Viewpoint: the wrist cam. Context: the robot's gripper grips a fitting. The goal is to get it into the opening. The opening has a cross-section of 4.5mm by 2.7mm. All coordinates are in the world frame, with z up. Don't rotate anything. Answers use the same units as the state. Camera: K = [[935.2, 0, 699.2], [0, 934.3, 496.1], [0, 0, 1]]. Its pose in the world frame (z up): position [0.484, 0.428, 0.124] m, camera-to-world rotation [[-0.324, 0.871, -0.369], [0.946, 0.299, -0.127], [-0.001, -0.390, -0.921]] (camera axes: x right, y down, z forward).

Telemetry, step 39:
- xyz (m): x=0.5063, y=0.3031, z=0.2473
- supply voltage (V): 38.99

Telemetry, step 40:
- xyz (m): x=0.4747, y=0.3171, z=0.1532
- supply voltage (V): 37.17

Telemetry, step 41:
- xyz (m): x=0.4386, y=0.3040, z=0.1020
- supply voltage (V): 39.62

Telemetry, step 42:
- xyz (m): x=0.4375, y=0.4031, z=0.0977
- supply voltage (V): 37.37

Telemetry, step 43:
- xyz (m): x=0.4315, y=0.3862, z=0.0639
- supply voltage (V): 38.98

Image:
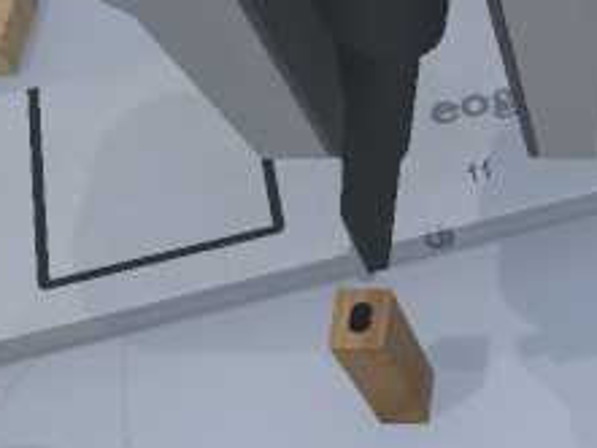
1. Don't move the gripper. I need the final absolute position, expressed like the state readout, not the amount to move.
x=0.4315, y=0.3862, z=0.0639
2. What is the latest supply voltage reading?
38.98 V
